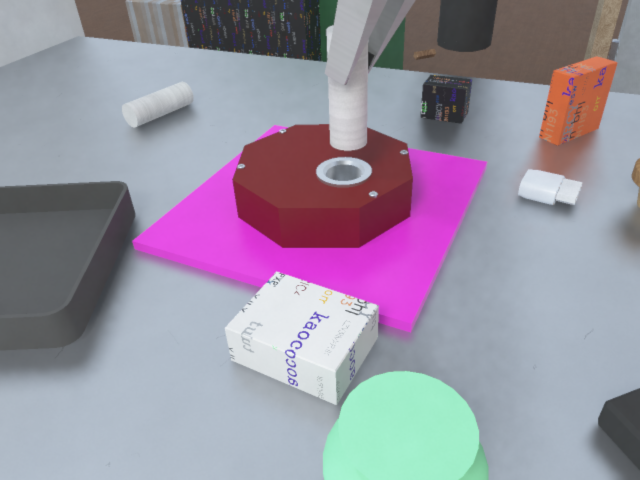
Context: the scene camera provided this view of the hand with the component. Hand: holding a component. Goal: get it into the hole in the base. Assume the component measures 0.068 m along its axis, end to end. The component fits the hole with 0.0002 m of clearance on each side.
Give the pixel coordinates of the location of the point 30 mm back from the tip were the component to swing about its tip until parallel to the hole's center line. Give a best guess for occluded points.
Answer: (348, 95)
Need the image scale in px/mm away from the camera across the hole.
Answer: 0.8
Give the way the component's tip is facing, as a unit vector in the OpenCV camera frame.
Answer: [0.04, 0.80, 0.60]
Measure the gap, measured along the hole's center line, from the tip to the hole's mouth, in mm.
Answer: 22.6 mm
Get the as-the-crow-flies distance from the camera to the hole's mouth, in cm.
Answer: 35.7 cm
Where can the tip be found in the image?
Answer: (348, 141)
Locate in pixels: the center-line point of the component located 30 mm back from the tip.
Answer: (348, 95)
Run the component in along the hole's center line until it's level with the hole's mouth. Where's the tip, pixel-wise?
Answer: (348, 173)
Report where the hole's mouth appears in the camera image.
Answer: (343, 170)
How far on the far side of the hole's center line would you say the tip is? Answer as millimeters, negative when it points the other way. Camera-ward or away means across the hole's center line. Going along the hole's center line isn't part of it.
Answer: -4.5
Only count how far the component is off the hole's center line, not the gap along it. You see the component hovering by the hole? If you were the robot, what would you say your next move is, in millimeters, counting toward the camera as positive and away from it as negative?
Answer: -4.5 mm
